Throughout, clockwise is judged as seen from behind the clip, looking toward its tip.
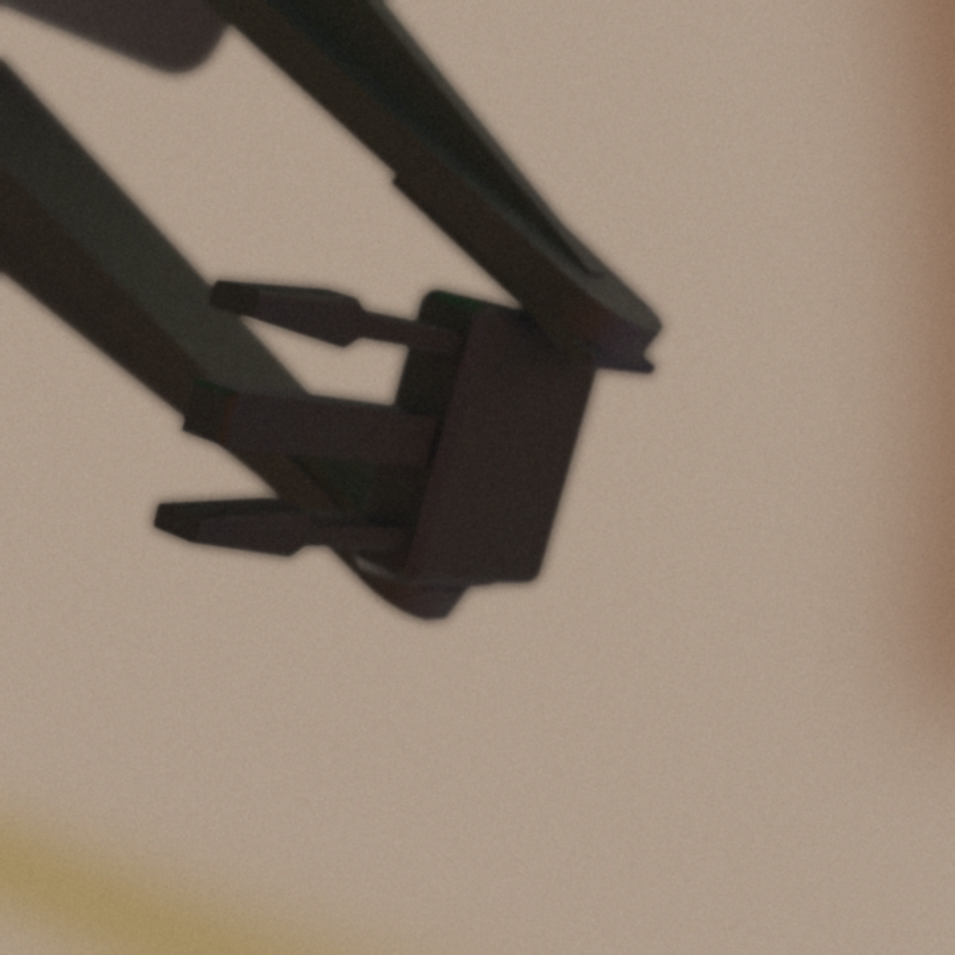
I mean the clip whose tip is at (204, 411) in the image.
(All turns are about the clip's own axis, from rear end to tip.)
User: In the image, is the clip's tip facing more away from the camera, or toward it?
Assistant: toward

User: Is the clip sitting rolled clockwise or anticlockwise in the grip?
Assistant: clockwise

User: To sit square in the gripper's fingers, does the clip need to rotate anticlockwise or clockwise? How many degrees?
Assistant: 24 deg anticlockwise
